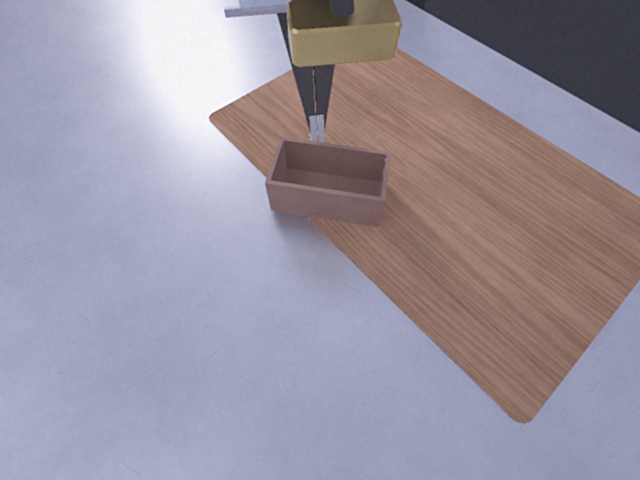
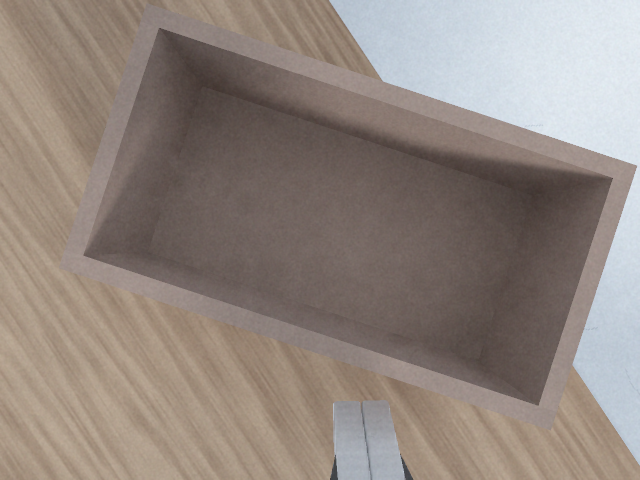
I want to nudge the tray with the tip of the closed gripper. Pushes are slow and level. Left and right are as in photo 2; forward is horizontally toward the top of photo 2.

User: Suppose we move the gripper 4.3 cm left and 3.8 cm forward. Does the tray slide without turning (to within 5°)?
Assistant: No
